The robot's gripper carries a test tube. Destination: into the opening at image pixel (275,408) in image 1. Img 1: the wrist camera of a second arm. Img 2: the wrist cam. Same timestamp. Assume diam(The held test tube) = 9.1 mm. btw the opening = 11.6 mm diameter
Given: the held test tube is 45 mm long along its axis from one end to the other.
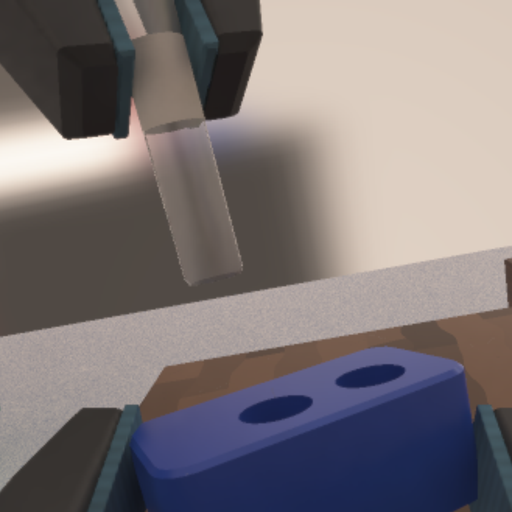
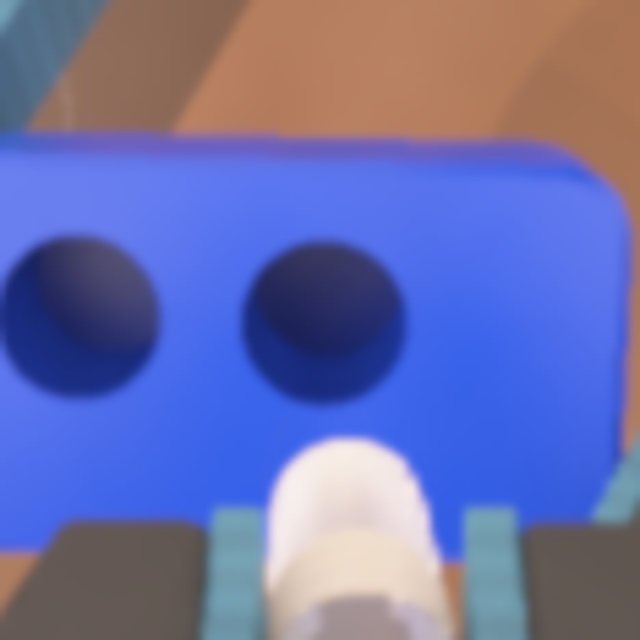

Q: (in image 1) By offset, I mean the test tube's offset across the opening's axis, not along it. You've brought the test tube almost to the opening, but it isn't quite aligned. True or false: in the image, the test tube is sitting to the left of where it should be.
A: True

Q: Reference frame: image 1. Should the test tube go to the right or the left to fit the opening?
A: It should go to the right.

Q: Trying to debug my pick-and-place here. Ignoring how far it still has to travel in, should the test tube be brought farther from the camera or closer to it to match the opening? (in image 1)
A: Closer

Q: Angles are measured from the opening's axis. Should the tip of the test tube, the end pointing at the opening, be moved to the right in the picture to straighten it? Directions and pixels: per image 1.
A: No
